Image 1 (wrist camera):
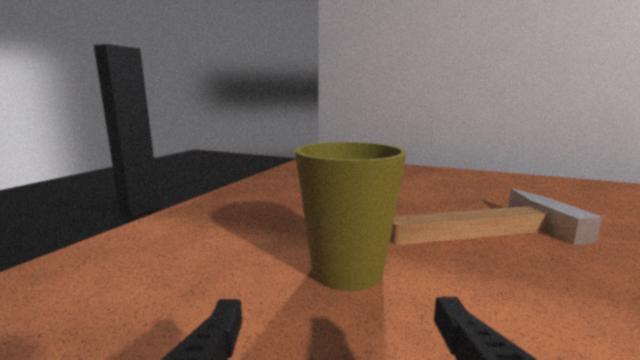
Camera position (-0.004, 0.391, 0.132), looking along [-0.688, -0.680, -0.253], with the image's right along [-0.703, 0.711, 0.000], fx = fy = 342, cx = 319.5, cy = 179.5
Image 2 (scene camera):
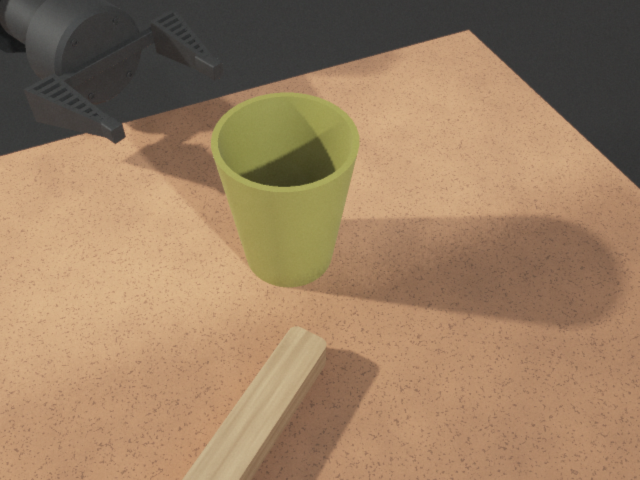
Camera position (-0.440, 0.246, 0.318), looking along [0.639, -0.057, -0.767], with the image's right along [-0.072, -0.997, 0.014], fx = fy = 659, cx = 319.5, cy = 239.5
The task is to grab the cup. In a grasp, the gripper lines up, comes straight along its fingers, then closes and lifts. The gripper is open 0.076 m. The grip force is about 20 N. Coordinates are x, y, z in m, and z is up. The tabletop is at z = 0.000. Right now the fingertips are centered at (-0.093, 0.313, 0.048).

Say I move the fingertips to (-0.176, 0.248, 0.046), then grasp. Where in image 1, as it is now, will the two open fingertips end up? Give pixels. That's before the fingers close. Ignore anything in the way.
(293, 219) and (402, 218)

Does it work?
Yes

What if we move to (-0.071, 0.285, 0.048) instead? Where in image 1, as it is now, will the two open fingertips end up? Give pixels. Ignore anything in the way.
(156, 305) and (344, 303)

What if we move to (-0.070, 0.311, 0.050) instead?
(182, 334) and (398, 331)

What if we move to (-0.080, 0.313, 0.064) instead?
(208, 288) and (421, 286)
